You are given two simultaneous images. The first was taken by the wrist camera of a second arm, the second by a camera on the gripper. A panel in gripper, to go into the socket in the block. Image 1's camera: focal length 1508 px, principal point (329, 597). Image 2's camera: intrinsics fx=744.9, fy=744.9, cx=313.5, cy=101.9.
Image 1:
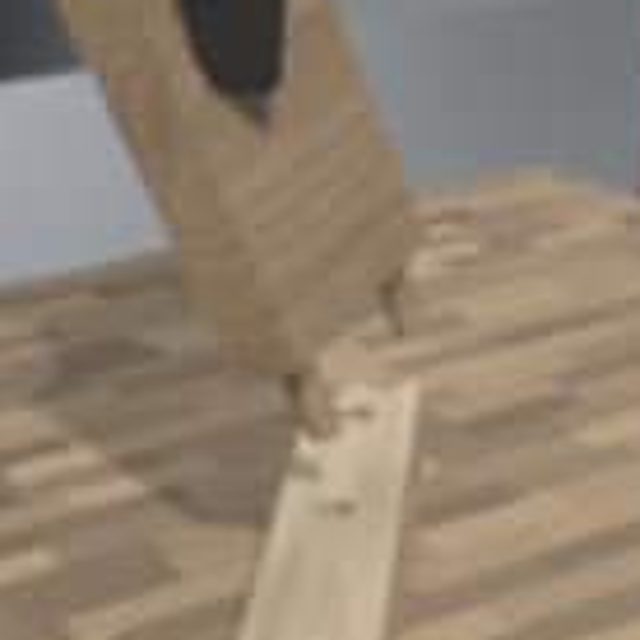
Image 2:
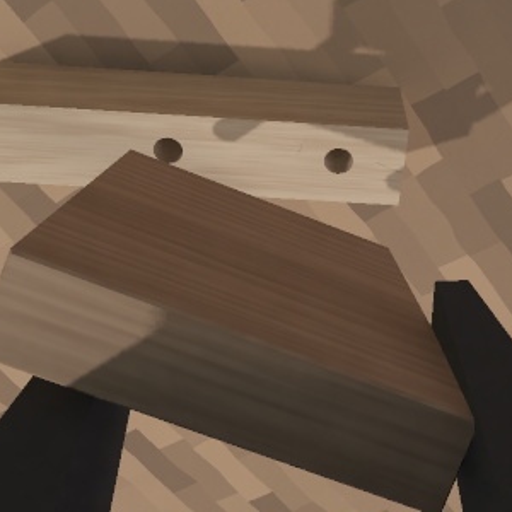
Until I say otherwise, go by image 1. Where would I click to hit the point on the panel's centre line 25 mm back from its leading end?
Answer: (315, 250)
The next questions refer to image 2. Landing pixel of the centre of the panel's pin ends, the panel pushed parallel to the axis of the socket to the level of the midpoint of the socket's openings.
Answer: (257, 175)
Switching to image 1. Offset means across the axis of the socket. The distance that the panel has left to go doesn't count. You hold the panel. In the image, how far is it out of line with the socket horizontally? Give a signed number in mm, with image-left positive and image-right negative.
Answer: -6 mm
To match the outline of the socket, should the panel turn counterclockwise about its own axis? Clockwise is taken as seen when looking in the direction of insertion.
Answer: yes
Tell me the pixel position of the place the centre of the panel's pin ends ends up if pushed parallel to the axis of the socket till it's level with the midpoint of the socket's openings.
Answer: (375, 456)
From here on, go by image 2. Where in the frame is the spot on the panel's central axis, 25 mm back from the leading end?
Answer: (248, 242)
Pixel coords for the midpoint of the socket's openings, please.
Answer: (253, 155)
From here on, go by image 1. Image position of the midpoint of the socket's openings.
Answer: (345, 458)
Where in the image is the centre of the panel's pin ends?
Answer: (373, 381)
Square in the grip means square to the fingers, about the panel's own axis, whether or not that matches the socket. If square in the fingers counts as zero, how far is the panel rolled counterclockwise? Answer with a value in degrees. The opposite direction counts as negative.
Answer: -23
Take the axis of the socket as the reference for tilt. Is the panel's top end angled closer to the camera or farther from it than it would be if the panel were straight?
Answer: It's angled farther from the camera.
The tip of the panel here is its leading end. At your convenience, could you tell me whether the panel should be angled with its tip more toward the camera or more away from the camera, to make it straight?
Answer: Away
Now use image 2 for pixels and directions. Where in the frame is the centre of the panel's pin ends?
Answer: (252, 210)
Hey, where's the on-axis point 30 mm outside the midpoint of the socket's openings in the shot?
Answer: (241, 233)
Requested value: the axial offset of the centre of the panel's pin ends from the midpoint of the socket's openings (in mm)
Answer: 14
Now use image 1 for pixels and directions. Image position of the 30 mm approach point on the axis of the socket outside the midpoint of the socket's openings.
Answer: (337, 297)
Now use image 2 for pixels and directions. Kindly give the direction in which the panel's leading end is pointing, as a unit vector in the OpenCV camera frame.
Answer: [-0.06, -0.09, 0.99]
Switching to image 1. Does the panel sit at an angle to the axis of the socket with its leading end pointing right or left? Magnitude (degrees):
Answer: 21° right
